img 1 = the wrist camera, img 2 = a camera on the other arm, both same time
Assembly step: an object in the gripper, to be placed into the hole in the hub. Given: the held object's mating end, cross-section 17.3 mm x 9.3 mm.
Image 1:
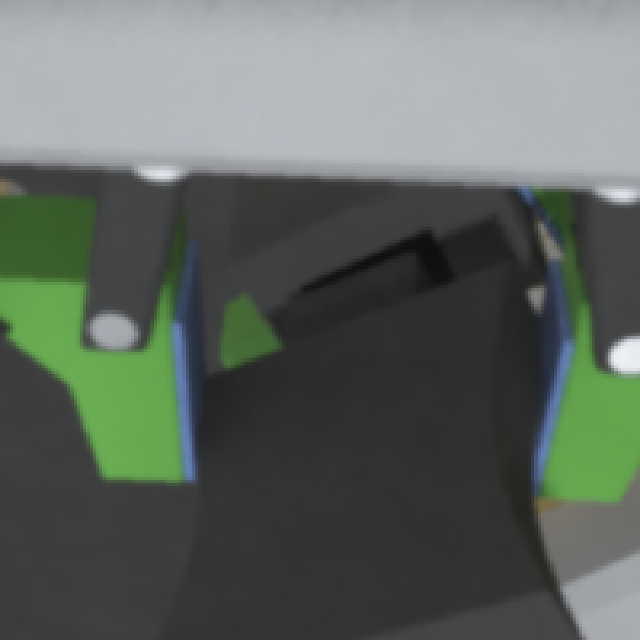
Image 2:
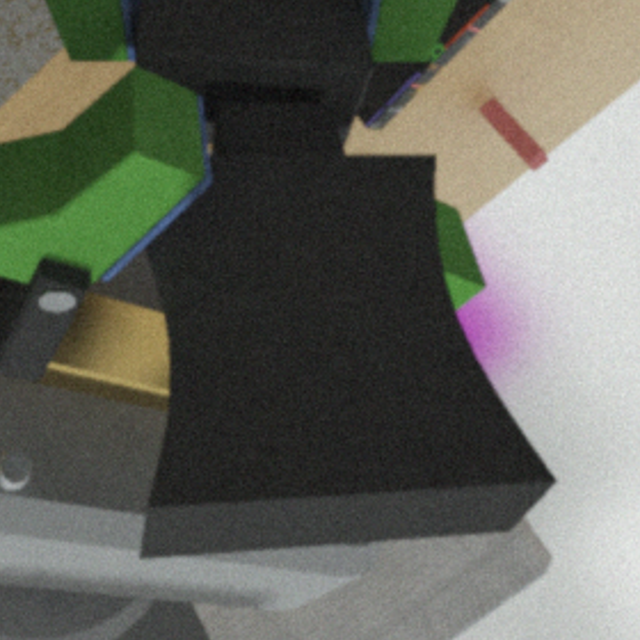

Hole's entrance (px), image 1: (380, 288)
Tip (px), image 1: (367, 301)
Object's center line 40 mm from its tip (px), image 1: (361, 558)
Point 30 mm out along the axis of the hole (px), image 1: (393, 443)
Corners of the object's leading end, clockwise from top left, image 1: (291, 299), (412, 251), (443, 303), (325, 348)
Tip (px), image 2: (270, 123)
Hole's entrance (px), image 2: (259, 105)
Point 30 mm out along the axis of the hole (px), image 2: (266, 284)
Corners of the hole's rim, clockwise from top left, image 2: (205, 79), (323, 89), (310, 130), (198, 121)
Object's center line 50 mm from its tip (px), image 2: (334, 466)
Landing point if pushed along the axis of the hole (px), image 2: (269, 109)
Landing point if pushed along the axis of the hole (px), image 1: (366, 289)

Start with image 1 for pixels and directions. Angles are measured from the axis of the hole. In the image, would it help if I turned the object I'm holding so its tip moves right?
No

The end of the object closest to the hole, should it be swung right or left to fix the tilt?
It should be swung left.

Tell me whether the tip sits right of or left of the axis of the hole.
Left

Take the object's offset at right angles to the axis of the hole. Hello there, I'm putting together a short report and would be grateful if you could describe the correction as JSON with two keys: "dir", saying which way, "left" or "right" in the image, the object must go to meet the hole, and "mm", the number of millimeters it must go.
{"dir": "right", "mm": 1.8}

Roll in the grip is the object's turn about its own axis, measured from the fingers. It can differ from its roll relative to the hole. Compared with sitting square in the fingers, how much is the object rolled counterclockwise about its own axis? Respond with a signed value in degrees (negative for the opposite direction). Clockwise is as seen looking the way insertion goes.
30

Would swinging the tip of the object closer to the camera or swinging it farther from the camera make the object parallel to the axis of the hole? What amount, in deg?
Farther, 6 deg

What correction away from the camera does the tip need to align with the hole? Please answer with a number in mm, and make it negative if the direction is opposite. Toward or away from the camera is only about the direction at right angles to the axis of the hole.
0.0

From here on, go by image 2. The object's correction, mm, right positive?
-1.5 mm

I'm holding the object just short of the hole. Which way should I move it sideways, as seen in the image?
Left.

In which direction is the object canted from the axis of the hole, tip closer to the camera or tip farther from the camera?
Farther

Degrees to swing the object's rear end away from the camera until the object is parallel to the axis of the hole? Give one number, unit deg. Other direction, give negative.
3
